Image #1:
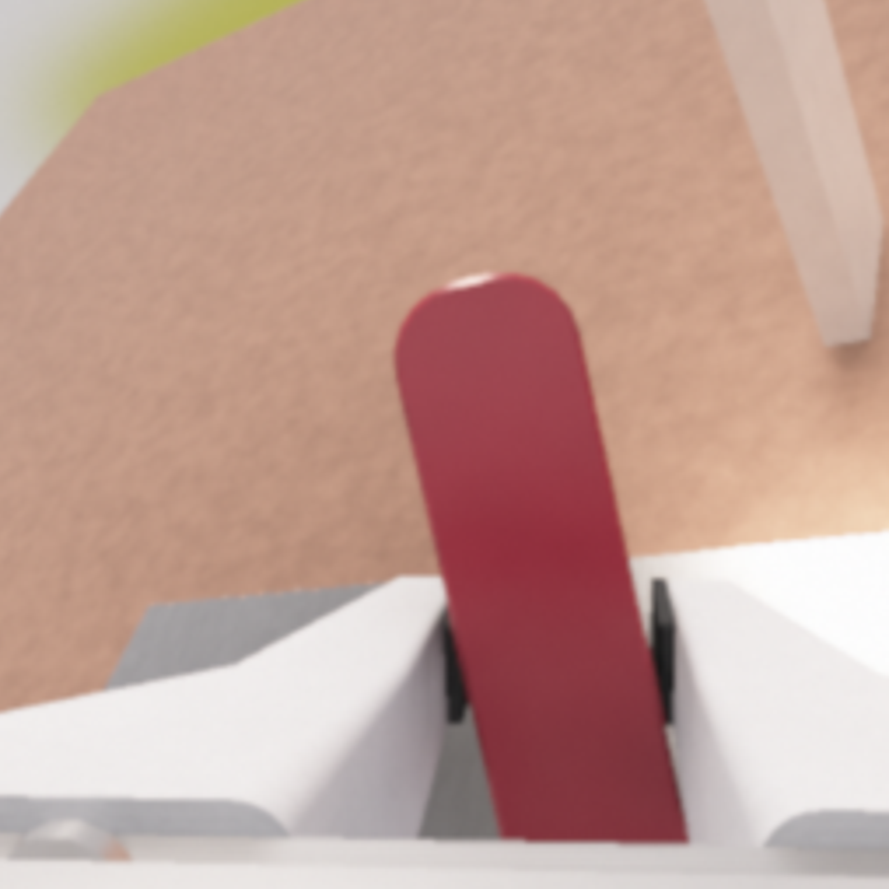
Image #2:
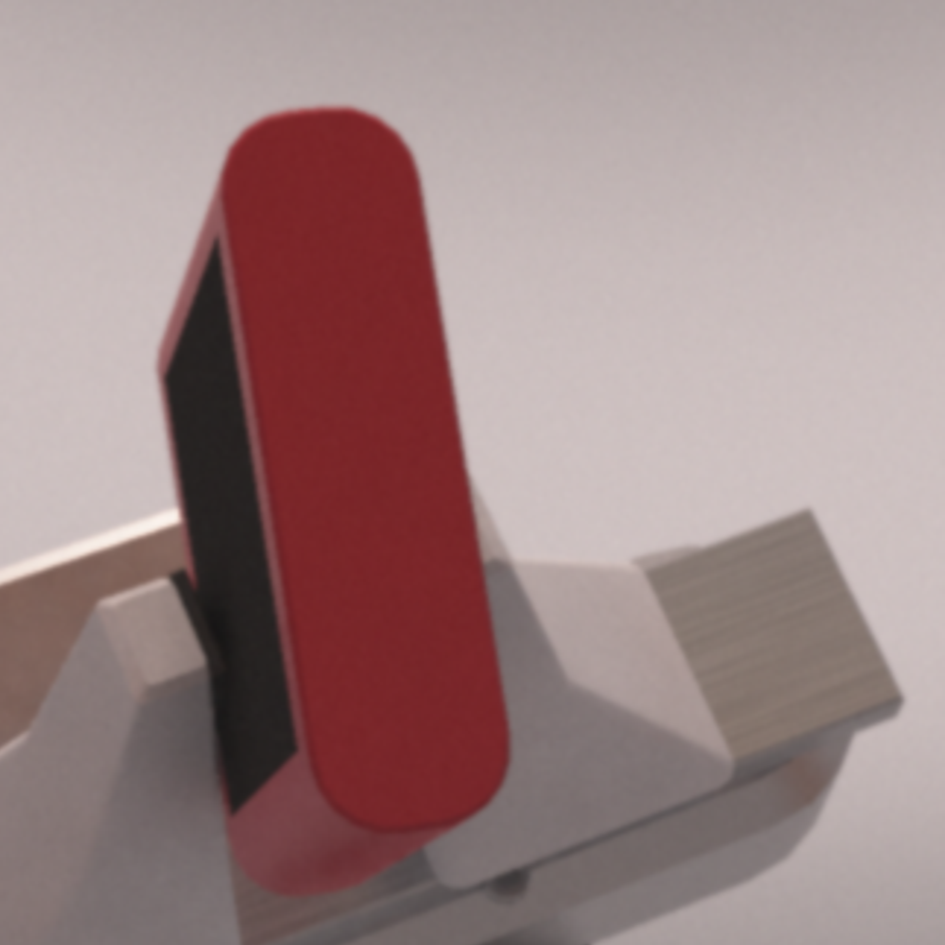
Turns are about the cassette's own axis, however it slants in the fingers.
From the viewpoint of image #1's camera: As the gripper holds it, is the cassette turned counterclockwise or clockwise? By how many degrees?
12.6° counterclockwise
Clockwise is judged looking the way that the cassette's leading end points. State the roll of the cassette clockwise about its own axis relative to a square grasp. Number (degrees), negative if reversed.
-12.6
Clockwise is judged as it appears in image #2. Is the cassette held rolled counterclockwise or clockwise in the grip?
clockwise
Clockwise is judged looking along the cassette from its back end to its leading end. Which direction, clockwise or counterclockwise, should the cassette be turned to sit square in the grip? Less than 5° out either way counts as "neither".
clockwise
